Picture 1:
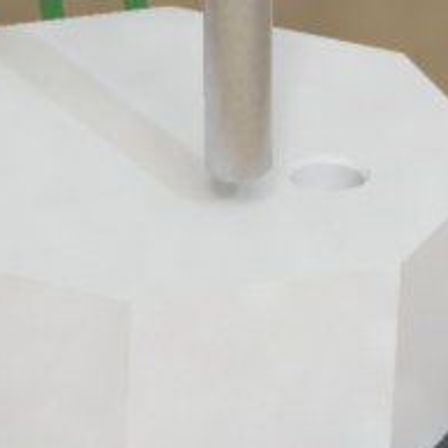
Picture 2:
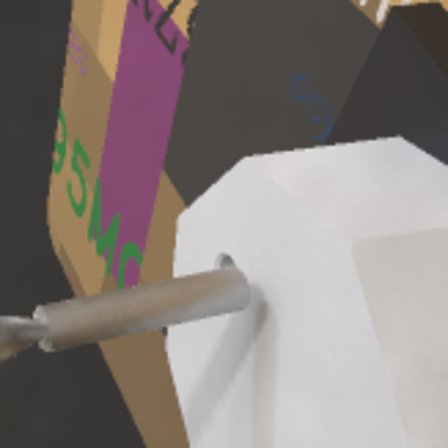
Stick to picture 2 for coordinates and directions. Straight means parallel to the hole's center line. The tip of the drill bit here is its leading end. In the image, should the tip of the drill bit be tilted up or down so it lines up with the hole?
down

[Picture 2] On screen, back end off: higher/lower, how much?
Lower, 3°

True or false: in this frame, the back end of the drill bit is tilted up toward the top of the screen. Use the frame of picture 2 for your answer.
False

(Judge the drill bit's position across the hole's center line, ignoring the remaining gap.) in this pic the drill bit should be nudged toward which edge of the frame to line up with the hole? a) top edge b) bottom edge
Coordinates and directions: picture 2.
a

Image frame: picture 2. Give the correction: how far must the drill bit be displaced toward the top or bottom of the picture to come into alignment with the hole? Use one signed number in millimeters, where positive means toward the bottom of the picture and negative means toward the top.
-2 mm

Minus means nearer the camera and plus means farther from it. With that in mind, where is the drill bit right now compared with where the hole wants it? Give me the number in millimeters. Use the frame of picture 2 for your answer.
-14 mm
